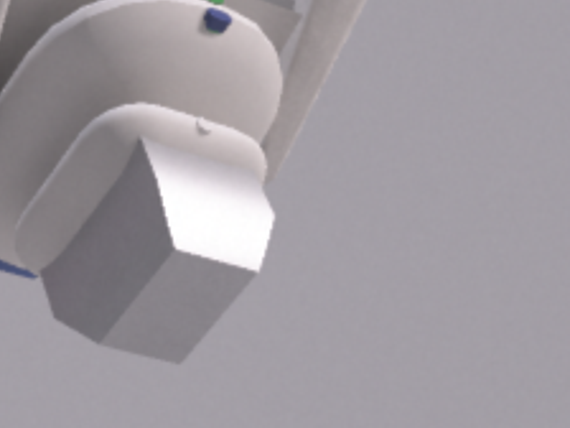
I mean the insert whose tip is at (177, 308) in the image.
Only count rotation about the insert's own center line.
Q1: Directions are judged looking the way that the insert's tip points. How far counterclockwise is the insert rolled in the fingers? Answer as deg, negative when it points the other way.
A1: 8

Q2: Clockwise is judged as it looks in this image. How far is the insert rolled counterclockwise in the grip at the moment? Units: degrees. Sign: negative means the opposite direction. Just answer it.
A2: -8

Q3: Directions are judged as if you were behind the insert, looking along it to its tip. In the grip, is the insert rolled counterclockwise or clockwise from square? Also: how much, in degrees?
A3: 8 deg counterclockwise

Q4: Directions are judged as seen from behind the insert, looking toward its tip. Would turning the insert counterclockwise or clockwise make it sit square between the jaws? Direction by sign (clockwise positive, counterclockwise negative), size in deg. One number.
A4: 8
